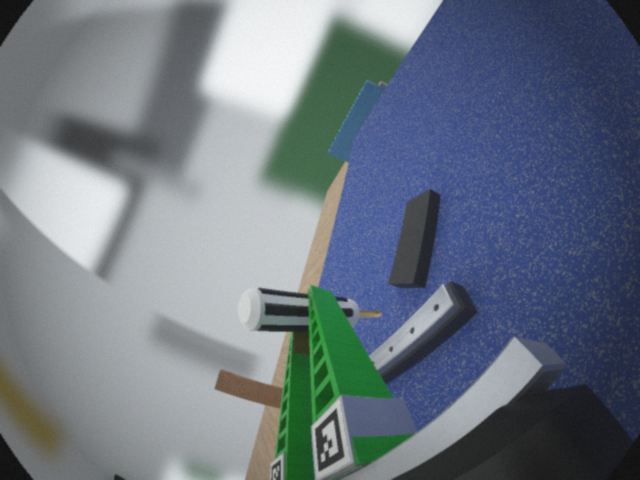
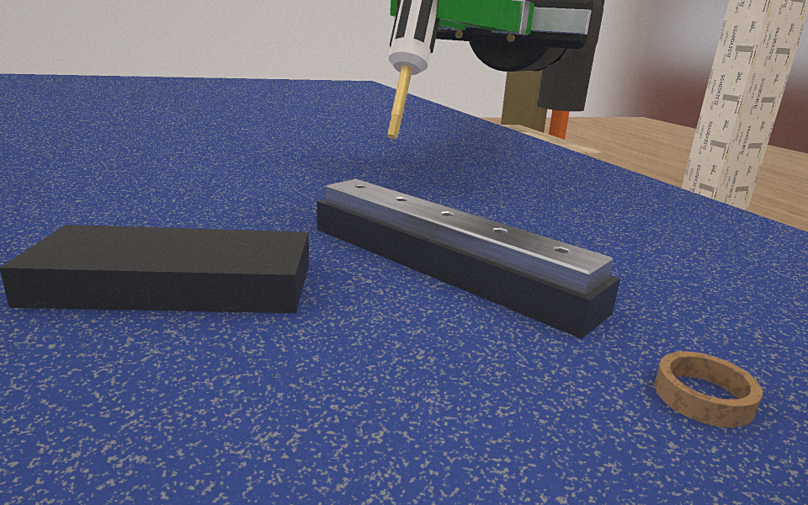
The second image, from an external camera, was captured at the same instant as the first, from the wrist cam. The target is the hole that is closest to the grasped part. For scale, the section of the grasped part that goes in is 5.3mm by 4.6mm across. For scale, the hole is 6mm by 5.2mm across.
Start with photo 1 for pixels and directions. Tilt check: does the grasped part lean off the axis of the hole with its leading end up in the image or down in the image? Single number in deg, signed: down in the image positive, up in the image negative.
-10
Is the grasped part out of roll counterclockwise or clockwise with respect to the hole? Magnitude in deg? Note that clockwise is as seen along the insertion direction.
Hard to tell from this view: probably between 23 deg clockwise and 34 deg counterclockwise. A closer look or another angle would help.
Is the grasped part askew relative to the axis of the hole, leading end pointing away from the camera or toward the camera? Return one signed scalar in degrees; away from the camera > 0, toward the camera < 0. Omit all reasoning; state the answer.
+29
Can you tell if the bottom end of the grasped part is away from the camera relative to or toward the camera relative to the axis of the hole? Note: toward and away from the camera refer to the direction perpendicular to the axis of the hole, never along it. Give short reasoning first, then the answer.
Photo 1: leading end at [379, 313], hole at [411, 330]
Photo 2: leading end at [392, 137], hole at [401, 199]
Let g be the gap along the axis, d the offset away from photo 1's camera, and s the offset downward in photo 1
s ≈ -6.0 mm
In photo 1 it looks 27.1 mm out along the axis: 0.78 g + 0.63 d + 0.01 s = 27.1
In photo 2 it looks 27.9 mm out along the axis: 0.96 g - 0.29 d + 0.01 s = 27.9
Solving: g = 30.7 mm, d = 5.1 mm
So: away
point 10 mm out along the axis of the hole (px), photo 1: [402, 328]
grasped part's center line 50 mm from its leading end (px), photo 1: [332, 313]
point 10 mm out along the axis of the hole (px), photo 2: [402, 179]
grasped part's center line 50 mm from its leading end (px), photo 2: [413, 36]
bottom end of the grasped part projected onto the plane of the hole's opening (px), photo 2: [389, 202]
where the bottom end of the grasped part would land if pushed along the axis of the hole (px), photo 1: [410, 322]
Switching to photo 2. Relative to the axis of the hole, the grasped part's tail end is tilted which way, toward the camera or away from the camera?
away
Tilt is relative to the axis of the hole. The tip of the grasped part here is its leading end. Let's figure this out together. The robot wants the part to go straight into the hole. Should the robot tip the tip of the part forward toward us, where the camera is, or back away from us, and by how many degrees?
Back away from us, 30 degrees.
